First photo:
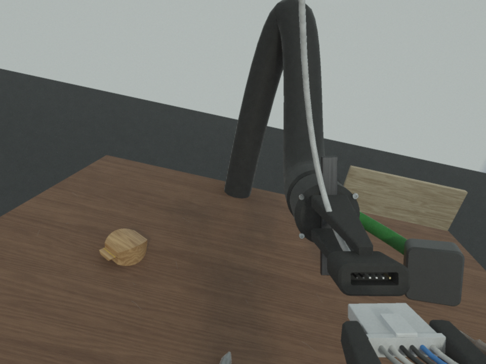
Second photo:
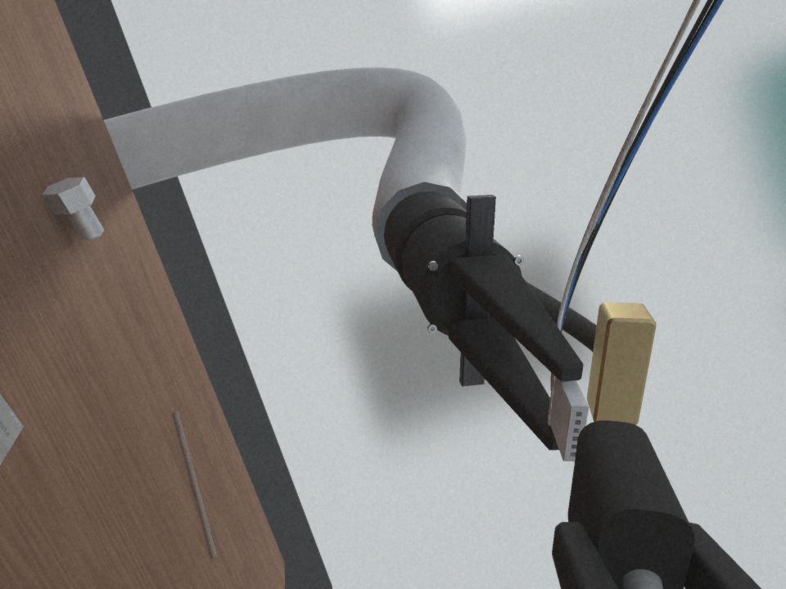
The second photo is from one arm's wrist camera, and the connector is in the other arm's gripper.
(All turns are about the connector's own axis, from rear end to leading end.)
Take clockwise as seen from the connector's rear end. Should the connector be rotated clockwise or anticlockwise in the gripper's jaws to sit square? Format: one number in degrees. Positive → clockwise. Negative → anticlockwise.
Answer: 0
